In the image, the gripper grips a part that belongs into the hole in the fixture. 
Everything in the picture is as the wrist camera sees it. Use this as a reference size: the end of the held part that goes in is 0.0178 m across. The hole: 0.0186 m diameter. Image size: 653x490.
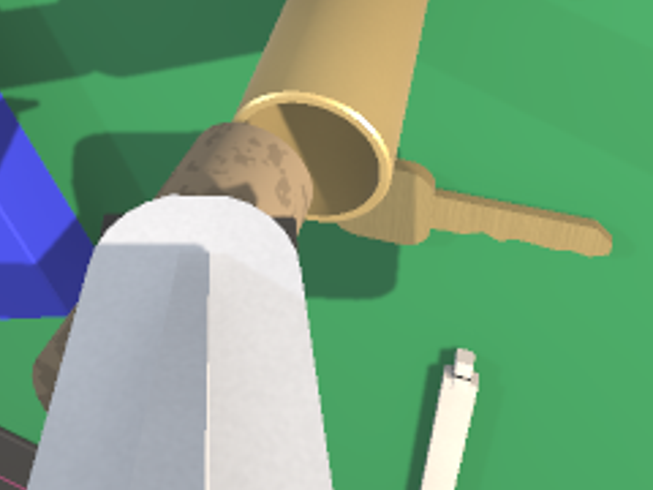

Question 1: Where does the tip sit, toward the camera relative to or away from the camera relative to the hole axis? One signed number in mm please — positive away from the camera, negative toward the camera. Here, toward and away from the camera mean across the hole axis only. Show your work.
Tip at (251, 174), hole at (306, 161)
Gap along the axis ≈ 1.1 mm
Pushed straight in, it lands at (253, 169)
Its miss has a component of 27.0 px away from the camera
Scale that way ≈ 5.56 px/mm
Offset = 27.0 / 5.56 = 4.9 mm
Final answer: 4.9
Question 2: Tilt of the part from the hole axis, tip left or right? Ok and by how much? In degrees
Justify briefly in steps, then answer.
Tip at (251, 174)
10 mm back along its center line: (220, 228)
If it were straight, that would be at (229, 230)
The difference has a component of 9.0 px left
At about 8.28 px/mm, that's 9.0 / 8.28 = 1.1 mm
Its back end leans asin(1.1 / 10) = 6° that way, so its tip points right
Final answer: 6° right
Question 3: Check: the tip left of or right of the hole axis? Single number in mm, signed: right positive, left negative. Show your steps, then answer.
Tip at (251, 174), hole at (306, 161)
Gap along the axis ≈ 1.1 mm
Pushed straight in, it lands at (253, 169)
Its miss has a component of 47.0 px left
Scale that way ≈ 7.82 px/mm
Offset = 47.0 / 7.82 = 6.0 mm
Final answer: -6.0
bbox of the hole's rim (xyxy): [236, 102, 379, 215]
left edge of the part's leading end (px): (194, 146)
